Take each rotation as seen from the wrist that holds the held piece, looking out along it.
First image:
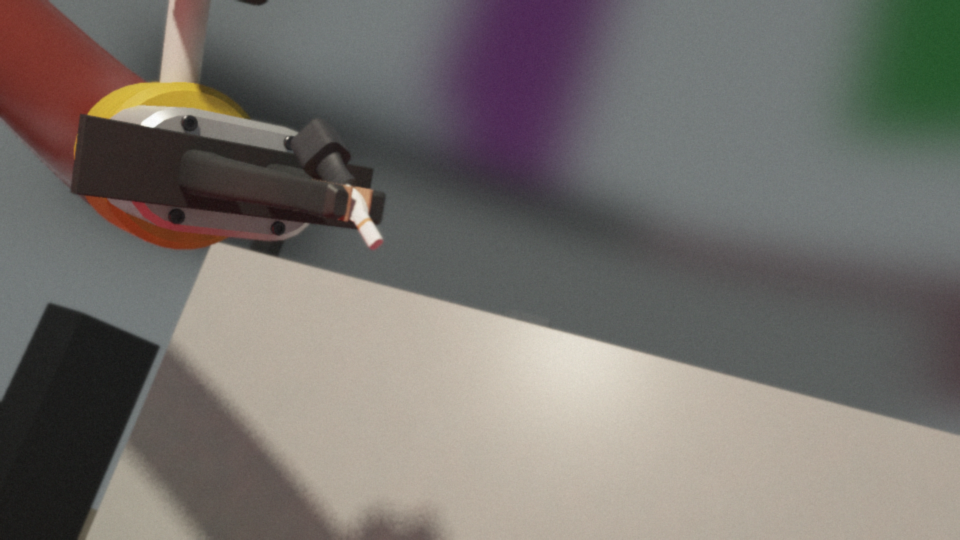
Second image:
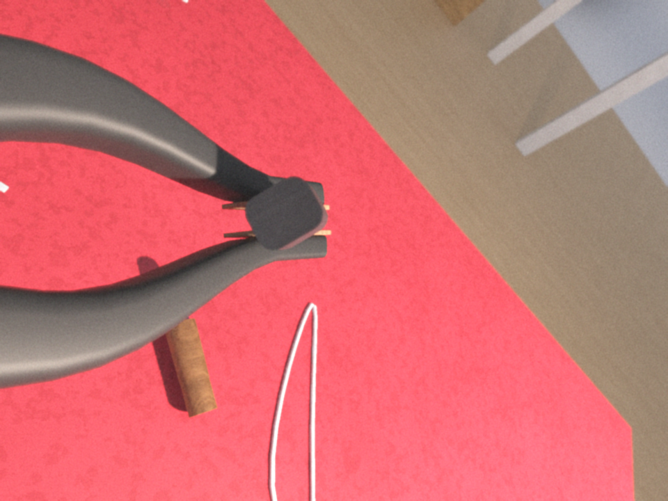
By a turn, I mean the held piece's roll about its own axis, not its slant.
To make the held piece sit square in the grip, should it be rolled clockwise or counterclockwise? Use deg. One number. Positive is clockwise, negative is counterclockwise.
26.3

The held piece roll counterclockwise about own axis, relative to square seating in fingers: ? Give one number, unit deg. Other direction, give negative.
26.3

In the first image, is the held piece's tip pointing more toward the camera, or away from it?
toward

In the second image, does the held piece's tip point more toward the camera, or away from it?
away
